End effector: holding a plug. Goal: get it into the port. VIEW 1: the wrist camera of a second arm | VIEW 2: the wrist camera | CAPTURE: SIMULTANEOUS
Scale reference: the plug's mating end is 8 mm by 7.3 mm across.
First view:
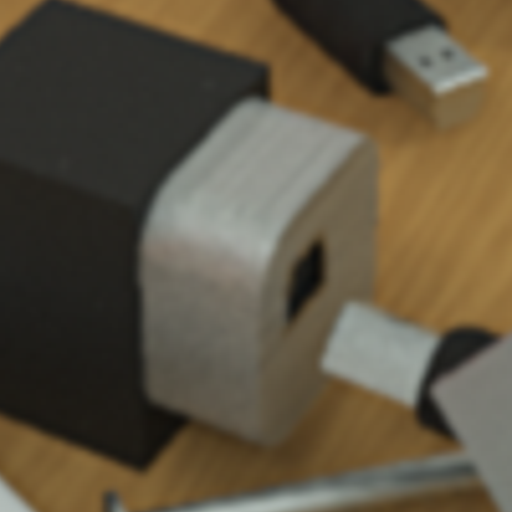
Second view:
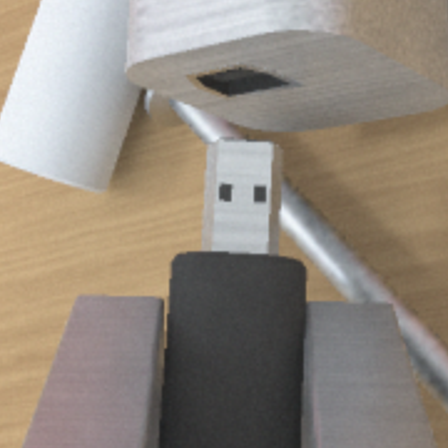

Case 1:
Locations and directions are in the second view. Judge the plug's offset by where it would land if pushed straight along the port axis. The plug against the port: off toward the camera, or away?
away
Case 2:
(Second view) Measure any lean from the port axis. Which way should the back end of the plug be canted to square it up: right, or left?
It should be canted right.
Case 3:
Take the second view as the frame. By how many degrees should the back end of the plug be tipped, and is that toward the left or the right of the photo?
2°, toward the right.
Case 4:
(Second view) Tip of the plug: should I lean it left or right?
Left.
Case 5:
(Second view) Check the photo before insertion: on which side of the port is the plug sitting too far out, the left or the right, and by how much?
The right, 0.8 mm
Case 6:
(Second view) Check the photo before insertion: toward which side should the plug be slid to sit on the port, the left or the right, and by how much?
The left, 0.8 mm
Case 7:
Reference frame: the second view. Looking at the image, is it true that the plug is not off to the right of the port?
No
